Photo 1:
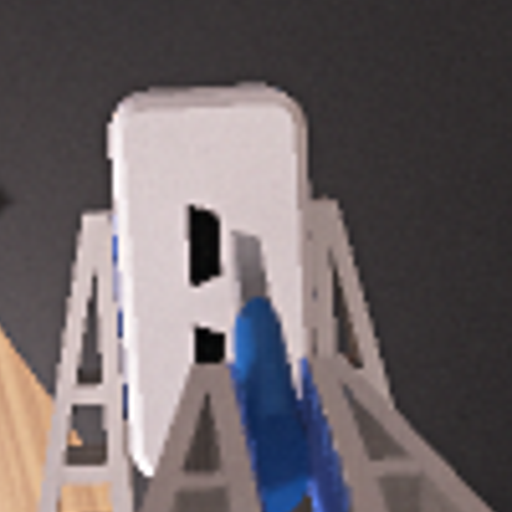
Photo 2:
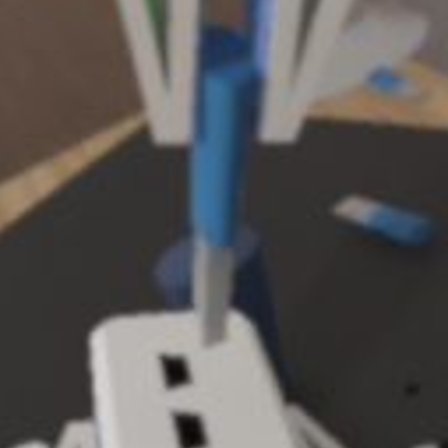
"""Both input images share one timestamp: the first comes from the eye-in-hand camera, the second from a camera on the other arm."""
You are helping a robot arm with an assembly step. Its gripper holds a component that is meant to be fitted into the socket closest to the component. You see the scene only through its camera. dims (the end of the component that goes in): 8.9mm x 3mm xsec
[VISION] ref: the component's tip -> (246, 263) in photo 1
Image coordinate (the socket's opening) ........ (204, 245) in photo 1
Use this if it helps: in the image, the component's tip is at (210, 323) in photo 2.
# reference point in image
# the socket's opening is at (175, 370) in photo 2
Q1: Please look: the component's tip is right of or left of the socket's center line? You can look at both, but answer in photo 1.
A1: Right
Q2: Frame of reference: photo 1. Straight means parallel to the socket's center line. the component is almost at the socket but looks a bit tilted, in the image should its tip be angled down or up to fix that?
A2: its tip should be angled down.
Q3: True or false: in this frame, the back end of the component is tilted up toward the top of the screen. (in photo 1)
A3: False
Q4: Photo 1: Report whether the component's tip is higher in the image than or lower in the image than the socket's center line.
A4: Lower
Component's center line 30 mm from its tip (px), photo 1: (269, 416)
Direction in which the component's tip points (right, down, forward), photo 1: [-0.02, -0.58, 0.82]
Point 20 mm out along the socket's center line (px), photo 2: (171, 221)
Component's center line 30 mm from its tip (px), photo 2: (220, 118)
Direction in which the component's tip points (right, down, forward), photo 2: [0.03, 0.59, 0.81]
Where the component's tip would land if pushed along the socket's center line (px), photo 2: (210, 372)
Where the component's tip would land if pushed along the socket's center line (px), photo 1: (242, 253)
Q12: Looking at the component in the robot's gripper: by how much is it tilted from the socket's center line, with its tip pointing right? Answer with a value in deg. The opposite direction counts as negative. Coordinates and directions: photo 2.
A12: -2.2
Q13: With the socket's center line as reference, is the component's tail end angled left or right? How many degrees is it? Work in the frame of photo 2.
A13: Right, 2.2°
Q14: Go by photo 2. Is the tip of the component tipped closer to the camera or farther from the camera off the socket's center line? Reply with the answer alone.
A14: Farther
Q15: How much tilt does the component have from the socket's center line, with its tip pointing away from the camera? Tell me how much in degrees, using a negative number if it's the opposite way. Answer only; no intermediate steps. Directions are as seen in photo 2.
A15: 18.7
